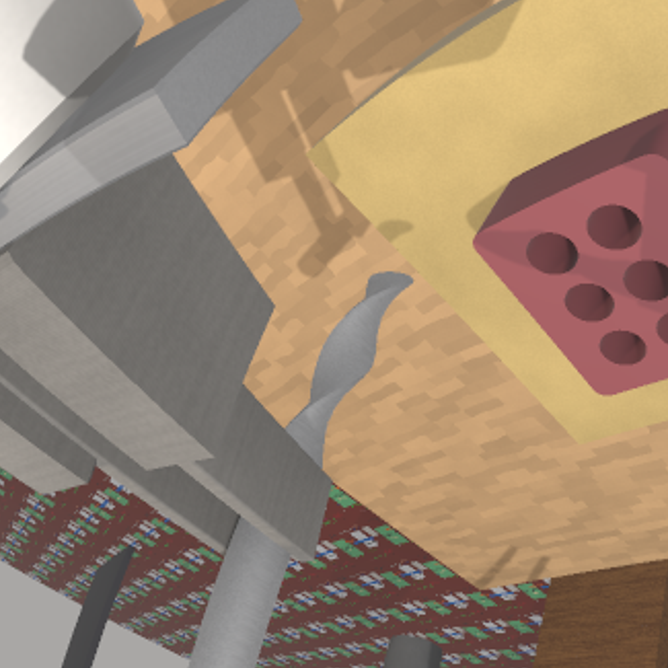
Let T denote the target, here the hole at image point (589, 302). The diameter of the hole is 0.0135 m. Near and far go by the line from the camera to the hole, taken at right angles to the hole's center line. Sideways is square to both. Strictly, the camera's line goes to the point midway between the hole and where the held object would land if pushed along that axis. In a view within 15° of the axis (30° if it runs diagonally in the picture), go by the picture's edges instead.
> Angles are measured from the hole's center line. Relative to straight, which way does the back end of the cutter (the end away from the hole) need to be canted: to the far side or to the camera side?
Camera side
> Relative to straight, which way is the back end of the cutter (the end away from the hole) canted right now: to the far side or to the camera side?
Far side
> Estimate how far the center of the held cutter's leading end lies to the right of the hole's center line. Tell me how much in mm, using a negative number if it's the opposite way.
-48
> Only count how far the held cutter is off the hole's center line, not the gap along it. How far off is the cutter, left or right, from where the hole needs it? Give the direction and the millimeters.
48 mm left
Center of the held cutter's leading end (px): (390, 280)
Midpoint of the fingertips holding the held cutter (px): (284, 523)
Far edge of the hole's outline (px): (578, 318)
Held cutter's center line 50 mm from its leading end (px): (299, 454)
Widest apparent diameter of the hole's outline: 50 px
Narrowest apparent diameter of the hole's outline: 38 px
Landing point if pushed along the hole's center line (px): (425, 227)
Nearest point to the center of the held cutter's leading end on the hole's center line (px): (570, 359)
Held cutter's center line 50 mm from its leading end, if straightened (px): (299, 445)
